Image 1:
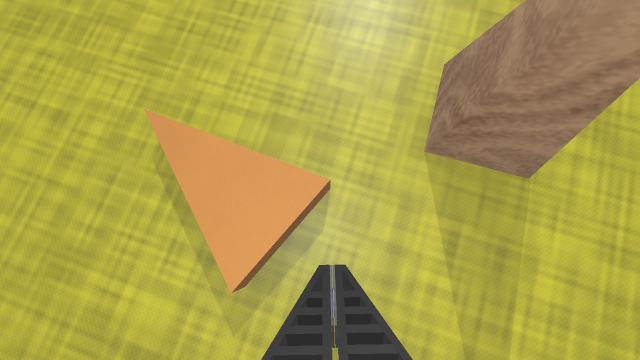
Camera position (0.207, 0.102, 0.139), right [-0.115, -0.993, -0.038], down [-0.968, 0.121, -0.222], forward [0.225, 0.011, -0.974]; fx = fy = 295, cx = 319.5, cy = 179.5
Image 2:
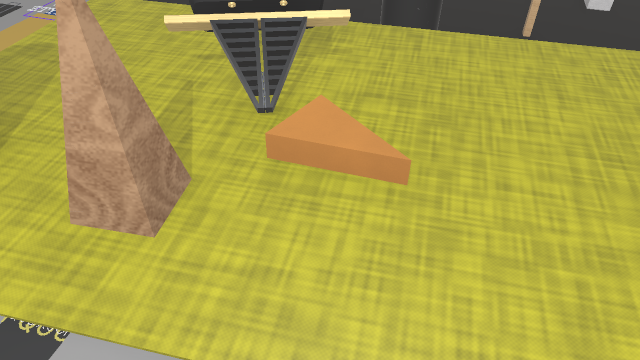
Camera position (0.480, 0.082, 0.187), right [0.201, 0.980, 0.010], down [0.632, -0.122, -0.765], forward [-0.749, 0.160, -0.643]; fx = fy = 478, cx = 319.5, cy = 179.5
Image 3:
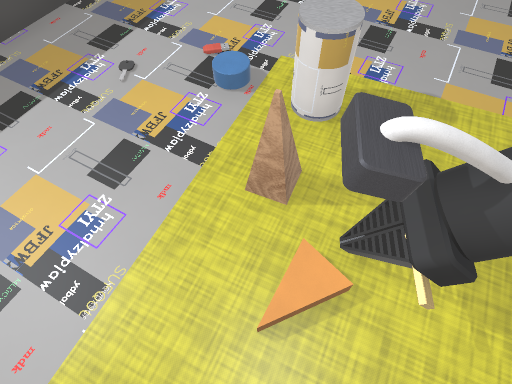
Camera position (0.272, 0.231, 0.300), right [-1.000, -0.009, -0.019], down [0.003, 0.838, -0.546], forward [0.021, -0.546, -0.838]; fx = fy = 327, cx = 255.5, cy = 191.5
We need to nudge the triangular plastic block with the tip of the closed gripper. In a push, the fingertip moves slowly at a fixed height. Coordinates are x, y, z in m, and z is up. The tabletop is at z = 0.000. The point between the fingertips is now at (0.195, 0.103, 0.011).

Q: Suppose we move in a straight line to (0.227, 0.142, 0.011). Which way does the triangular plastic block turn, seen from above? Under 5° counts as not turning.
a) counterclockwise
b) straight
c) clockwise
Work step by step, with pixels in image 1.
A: The push goes from (332, 276) to (235, 209).
In image 1, it goes mostly left.
The center of mass is at (239, 193).
The push's line passes below the center of mass.
Pushing left, below the center of mass, turns it clockwise.
Answer: c

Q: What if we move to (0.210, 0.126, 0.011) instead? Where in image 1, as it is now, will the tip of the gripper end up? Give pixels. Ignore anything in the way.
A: (274, 246)

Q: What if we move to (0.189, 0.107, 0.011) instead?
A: (324, 291)
